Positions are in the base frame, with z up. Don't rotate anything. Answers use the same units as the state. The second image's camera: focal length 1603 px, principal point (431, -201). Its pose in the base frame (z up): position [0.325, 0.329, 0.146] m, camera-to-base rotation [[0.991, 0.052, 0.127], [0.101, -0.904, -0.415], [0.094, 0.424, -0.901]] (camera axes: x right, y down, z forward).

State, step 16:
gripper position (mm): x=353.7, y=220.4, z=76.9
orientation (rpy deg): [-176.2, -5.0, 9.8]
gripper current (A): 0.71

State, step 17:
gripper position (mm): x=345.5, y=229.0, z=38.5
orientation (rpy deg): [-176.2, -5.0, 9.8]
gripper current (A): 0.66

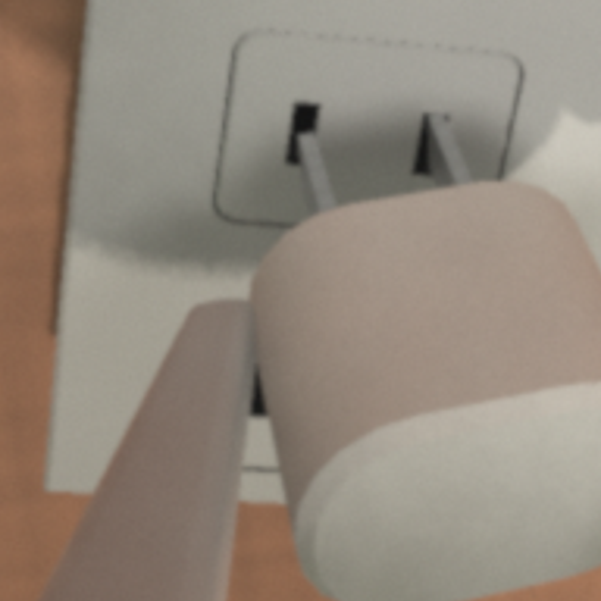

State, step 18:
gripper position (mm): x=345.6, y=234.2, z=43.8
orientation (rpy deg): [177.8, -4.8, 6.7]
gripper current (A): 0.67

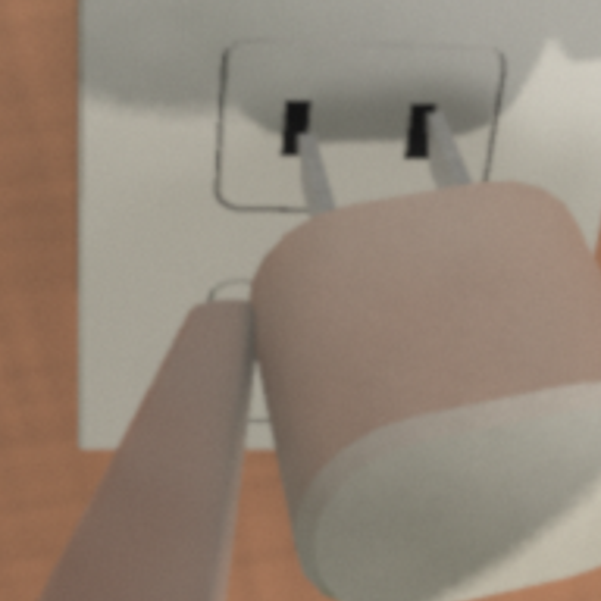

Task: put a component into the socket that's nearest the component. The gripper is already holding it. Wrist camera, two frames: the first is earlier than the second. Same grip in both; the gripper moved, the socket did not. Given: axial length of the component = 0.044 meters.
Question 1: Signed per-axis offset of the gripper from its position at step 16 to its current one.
x=-8.1, y=13.8, z=-33.1
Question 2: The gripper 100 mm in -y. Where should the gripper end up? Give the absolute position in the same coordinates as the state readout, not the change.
x=345.6, y=134.2, z=43.8
